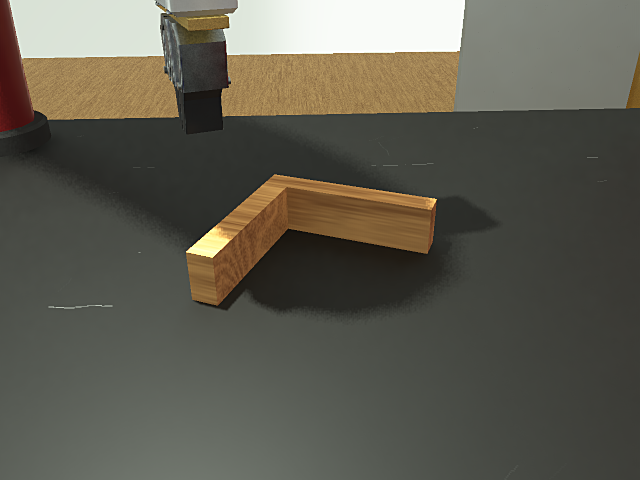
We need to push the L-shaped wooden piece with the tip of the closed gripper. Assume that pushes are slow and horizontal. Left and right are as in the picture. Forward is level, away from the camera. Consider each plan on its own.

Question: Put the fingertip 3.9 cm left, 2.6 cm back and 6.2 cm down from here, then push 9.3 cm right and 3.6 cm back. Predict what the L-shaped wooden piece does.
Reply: It slides, and turns counterclockwise by about 40° (seen from above).

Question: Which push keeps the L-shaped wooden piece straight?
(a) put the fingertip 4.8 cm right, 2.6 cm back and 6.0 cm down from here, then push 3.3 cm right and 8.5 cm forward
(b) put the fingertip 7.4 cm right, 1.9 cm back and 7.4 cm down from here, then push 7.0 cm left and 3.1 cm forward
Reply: (a)

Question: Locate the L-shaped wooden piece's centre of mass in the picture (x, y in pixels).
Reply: [301, 224]

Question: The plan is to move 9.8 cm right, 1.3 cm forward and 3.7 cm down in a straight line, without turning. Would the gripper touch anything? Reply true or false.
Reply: false

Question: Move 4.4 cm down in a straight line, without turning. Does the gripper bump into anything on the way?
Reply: No.

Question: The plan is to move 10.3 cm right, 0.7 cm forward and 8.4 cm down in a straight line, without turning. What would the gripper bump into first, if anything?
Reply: The L-shaped wooden piece
